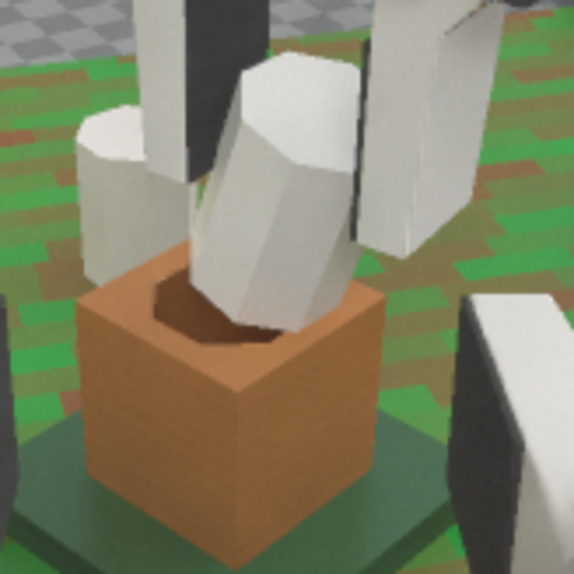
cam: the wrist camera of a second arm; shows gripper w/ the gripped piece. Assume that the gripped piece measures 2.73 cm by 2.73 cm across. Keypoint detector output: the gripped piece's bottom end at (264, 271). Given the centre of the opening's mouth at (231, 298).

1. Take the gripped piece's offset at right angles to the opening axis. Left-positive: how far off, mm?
-5.9 mm

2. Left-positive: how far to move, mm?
5.9 mm

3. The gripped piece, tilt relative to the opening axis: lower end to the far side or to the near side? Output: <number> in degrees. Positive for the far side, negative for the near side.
13

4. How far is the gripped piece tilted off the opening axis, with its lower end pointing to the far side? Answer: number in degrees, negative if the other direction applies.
13

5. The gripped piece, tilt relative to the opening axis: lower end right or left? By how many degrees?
left, 14°

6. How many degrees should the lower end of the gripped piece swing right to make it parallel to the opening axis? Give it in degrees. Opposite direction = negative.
14

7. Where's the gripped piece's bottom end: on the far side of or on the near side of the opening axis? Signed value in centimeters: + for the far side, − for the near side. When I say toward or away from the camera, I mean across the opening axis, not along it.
0.16

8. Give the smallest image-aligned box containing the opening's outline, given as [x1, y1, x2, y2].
[154, 257, 309, 342]

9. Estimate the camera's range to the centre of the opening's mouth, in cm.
25.9 cm

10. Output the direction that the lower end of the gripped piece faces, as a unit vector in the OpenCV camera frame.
[-0.24, 0.60, 0.76]

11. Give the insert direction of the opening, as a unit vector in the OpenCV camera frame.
[-0.01, 0.78, 0.62]

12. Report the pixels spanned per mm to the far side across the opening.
3.0

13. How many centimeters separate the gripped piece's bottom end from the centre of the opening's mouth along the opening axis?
0.49 cm

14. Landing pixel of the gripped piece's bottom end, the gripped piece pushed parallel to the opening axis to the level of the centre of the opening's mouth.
(263, 293)

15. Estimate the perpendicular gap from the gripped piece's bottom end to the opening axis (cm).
0.61 cm
